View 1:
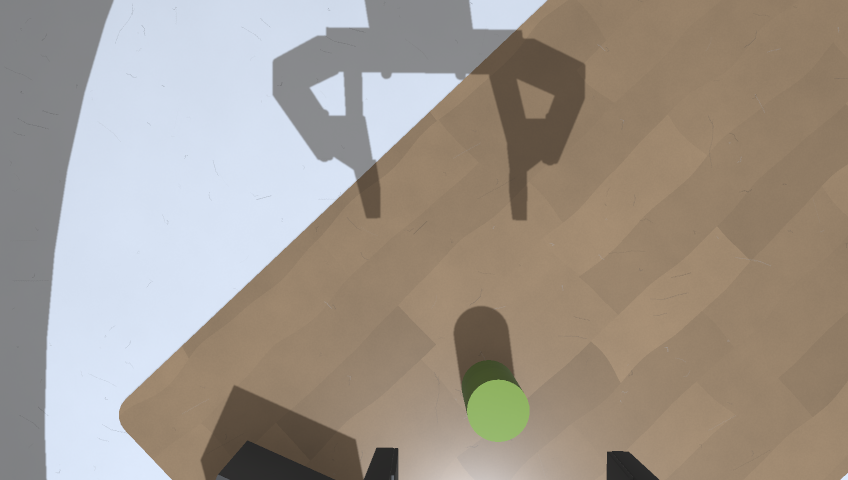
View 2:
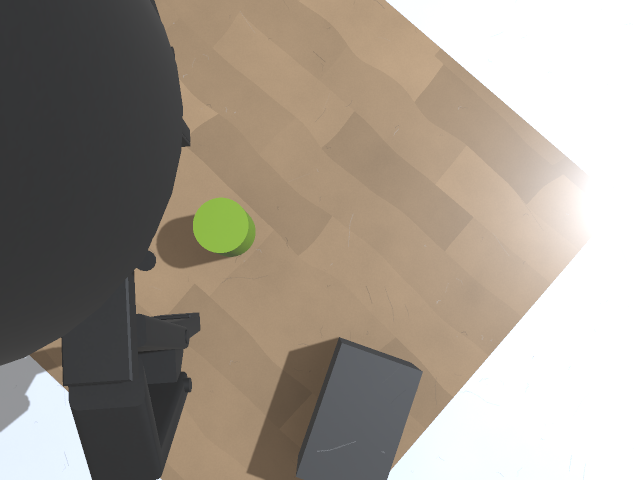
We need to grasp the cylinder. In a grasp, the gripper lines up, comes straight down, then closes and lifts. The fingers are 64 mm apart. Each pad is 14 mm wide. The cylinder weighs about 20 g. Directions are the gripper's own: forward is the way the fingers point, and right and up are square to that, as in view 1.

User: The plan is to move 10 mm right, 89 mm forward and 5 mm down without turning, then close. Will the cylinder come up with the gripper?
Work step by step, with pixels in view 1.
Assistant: Open fingertips: [429, 394] and [561, 396]
Their height above the table: 18 mm
Way in: clear.
The fingers overlap it by 17 mm from their tips.
Width at the pads: 27 mm
Once gripped, the pads press on it head-on.
Weight: about 20 g
Center of mass: [493, 398], 1 mm horizontally from the middle of where it's gripped
The pads can hold that.
Answer: Yes

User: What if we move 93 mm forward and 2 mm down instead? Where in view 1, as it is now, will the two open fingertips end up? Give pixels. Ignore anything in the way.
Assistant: [408, 386] and [539, 388]

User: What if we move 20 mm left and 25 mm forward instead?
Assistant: [347, 437] and [526, 439]

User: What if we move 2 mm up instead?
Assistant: [398, 465] and [606, 468]

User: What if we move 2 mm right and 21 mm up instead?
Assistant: [404, 403] and [612, 406]
